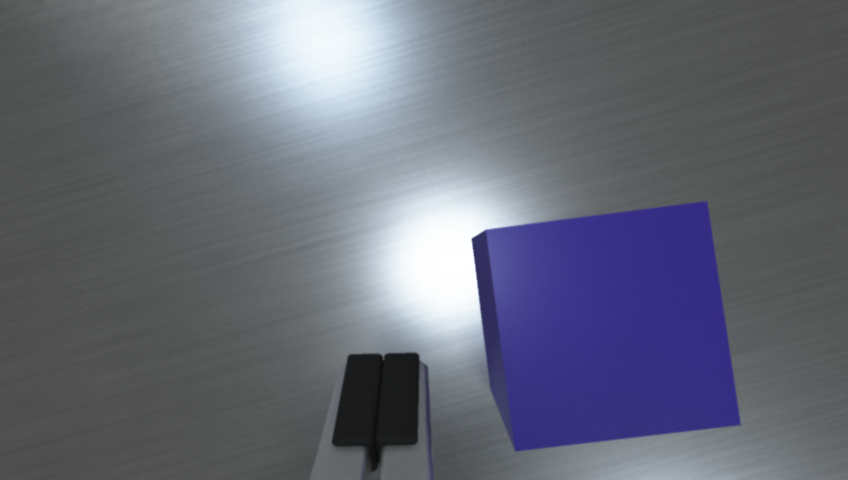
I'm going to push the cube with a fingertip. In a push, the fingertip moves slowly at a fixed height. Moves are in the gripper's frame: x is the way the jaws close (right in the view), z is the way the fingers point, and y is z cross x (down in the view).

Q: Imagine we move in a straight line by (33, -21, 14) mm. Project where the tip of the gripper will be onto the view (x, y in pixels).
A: (561, 223)

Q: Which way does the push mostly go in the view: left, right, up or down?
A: right

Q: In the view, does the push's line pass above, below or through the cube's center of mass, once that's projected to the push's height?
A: Above it

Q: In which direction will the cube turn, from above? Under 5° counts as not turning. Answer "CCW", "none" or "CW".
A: CW
